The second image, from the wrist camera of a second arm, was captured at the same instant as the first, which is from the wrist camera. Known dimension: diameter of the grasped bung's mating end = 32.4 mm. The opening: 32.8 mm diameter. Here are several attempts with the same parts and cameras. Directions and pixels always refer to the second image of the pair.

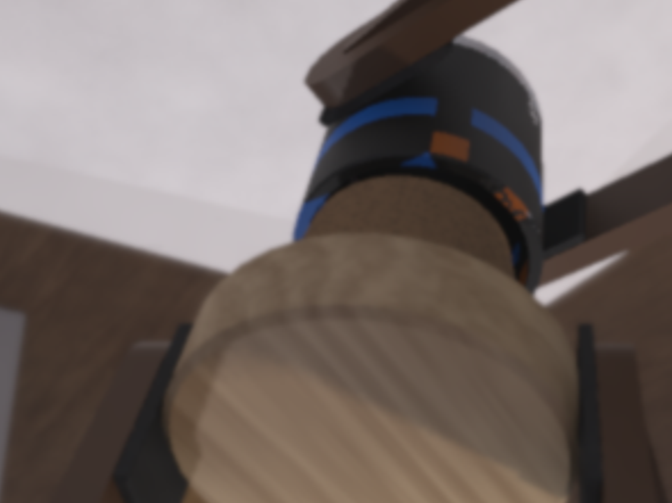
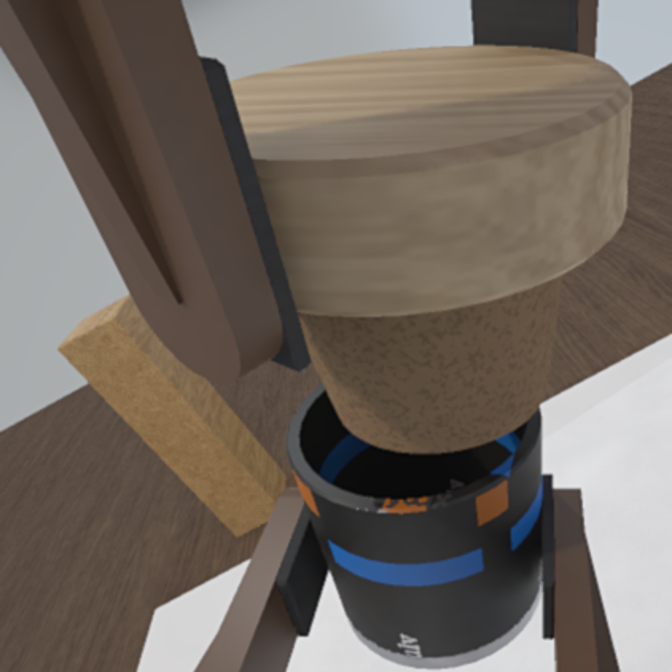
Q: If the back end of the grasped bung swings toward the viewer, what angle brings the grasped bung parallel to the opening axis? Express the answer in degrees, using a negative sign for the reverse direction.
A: 3
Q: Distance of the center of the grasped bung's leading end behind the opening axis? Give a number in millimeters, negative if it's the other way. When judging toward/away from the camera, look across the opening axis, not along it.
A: -4
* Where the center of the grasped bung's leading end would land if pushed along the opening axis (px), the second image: (448, 432)

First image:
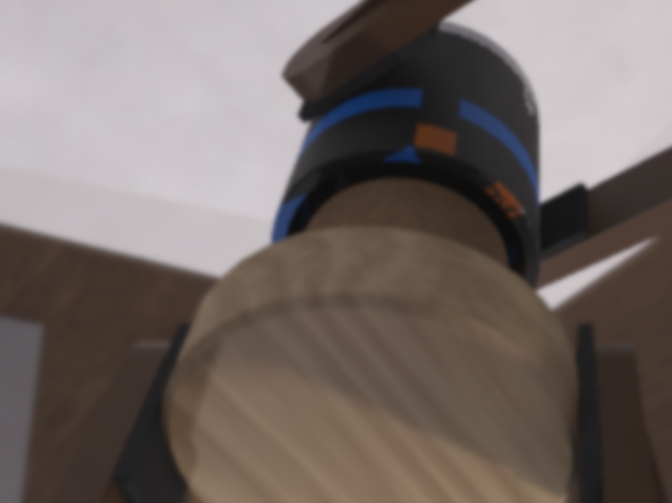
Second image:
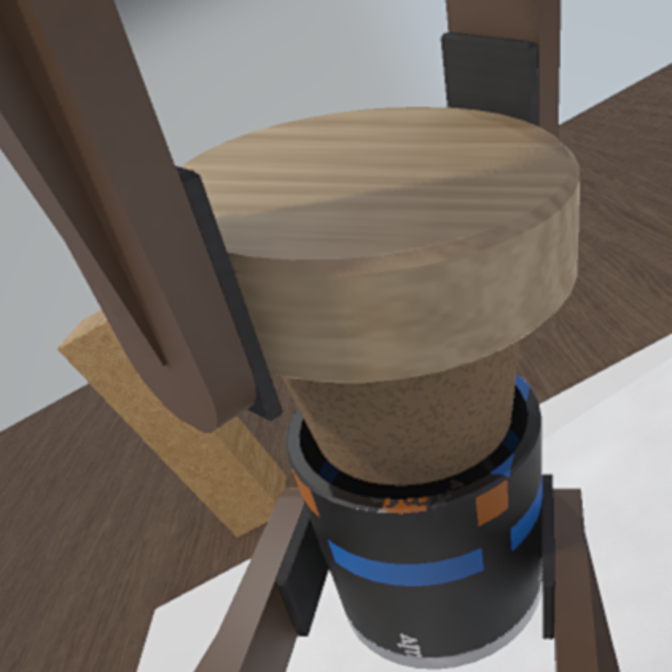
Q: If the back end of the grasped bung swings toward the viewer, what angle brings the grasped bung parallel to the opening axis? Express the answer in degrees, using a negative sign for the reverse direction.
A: 0
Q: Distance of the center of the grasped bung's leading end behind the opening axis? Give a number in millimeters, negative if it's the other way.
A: 0
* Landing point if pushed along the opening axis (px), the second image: (414, 417)

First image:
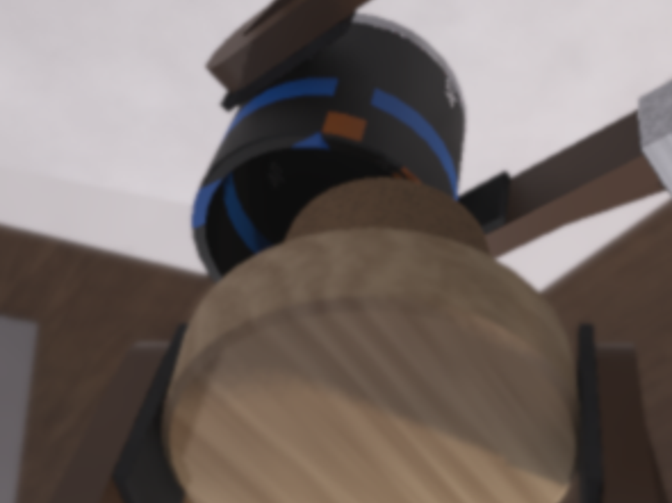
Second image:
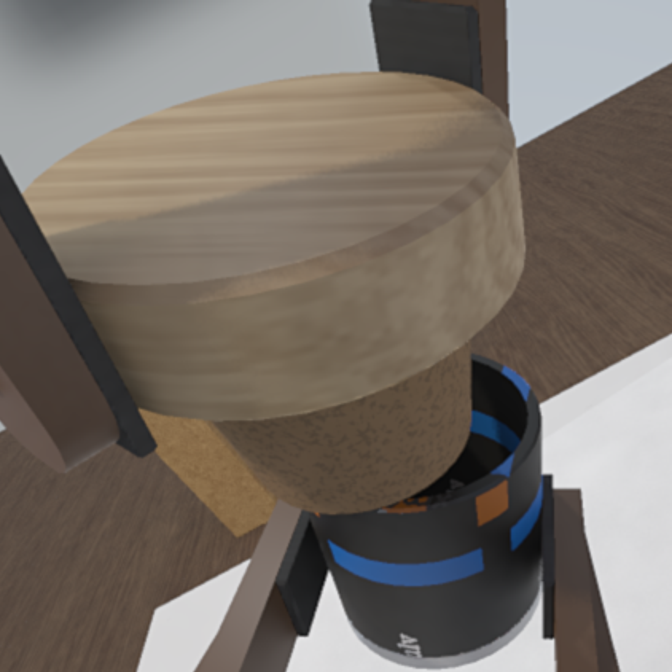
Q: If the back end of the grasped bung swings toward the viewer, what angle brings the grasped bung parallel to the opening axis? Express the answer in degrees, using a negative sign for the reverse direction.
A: -2
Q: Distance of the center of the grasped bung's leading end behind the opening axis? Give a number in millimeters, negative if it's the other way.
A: -8
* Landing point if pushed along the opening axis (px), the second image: (371, 462)
